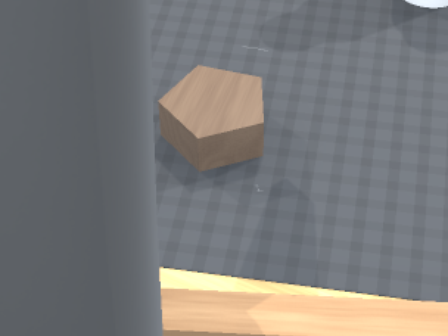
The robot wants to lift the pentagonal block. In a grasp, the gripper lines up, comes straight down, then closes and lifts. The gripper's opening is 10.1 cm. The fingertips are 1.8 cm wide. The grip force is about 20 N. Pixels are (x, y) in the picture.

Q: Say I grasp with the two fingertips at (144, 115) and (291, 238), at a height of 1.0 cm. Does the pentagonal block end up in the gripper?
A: No.
